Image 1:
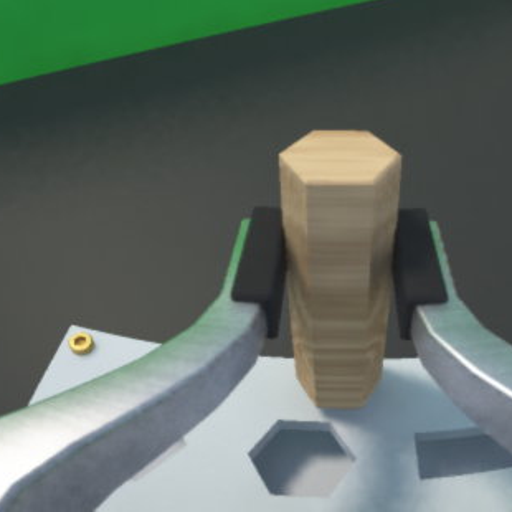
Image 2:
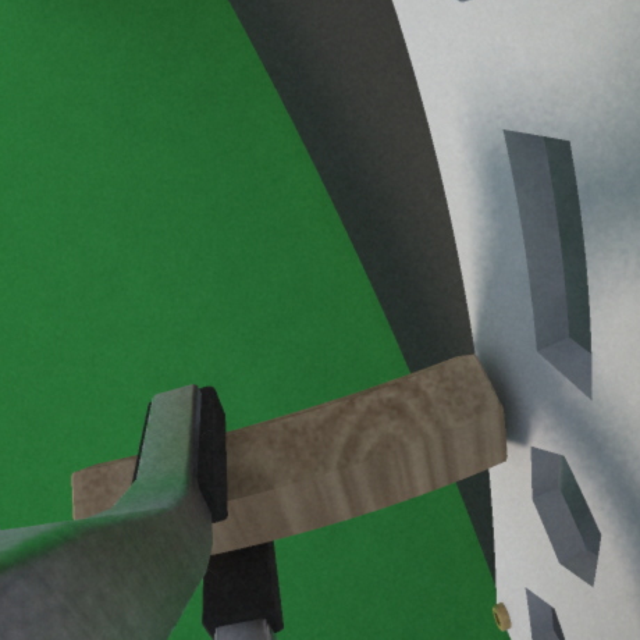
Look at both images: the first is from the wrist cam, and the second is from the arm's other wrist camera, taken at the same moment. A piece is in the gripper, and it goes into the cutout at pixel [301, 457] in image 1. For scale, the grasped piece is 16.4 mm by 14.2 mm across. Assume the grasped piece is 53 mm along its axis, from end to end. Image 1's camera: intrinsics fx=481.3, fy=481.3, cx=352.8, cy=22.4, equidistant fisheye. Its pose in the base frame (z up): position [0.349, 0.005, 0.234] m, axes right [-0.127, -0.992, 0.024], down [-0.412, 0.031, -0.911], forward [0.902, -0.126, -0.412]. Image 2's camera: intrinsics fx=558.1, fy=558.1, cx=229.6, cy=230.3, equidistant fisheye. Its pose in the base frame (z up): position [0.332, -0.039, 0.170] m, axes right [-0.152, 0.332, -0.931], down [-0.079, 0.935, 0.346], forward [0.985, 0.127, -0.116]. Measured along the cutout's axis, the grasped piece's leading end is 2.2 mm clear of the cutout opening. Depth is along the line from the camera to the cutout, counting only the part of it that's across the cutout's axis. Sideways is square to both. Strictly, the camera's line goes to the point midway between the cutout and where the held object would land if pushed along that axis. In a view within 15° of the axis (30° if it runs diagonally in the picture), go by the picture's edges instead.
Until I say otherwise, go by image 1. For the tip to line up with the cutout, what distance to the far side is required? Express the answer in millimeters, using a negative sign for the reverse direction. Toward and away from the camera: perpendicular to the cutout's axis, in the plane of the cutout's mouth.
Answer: -16.5
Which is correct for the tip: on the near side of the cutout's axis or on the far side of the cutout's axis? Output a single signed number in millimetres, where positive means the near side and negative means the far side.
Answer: -16.5
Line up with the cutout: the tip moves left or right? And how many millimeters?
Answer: 7.5 mm left
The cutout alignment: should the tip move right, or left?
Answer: Left
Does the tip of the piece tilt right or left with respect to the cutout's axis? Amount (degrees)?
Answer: 0.0 degrees
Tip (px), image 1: (338, 380)
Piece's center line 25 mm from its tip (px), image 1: (339, 298)
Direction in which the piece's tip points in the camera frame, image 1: [-0.02, 0.97, 0.24]
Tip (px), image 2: (483, 405)
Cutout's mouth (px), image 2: (562, 515)
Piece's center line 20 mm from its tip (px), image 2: (337, 458)
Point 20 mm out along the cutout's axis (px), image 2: (397, 582)
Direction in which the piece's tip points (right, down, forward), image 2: [0.95, -0.31, -0.06]
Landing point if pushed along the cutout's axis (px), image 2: (499, 399)
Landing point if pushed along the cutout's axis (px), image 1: (338, 385)
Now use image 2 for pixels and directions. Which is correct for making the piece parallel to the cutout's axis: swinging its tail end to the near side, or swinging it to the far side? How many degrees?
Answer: 0.3 degrees to the near side
